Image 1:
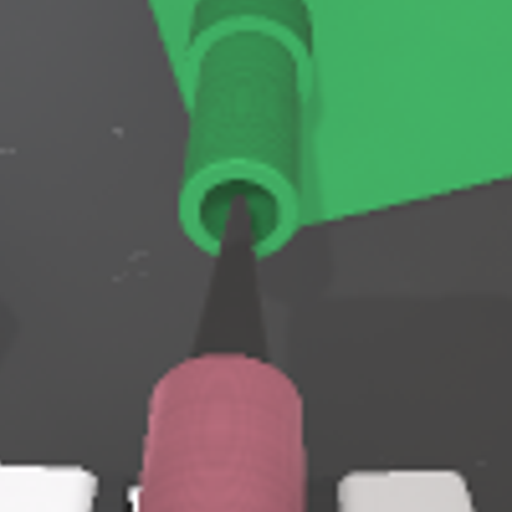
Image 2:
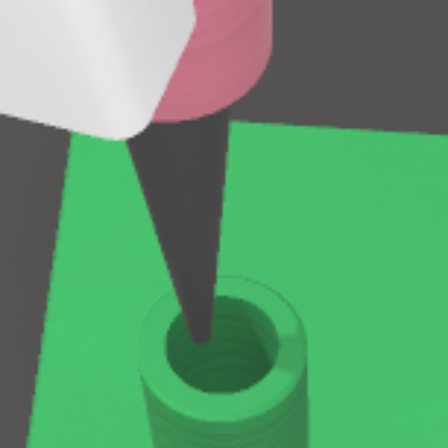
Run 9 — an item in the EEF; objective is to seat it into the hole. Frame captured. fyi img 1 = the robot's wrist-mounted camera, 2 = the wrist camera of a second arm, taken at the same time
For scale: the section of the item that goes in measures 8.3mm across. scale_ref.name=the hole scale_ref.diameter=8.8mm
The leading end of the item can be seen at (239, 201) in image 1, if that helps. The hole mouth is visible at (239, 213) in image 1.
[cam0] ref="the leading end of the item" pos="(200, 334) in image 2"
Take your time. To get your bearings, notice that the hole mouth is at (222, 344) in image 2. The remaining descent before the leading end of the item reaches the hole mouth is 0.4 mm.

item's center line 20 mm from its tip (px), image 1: (232, 316)
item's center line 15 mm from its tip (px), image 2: (187, 217)
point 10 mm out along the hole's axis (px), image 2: (215, 270)
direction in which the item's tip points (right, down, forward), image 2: [-0.05, 0.39, 0.92]
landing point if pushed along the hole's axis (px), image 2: (200, 337)
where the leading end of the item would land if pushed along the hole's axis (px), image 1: (239, 199)

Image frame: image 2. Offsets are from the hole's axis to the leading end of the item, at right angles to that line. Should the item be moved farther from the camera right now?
No

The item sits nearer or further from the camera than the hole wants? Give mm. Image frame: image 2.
Further, 1 mm.

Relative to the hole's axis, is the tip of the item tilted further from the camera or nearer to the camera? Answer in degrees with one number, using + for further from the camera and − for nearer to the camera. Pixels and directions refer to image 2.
0

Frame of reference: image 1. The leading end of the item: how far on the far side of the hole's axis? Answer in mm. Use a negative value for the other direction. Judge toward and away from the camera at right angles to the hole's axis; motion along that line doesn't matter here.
-2

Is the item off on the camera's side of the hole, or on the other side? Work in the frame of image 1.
the camera's side
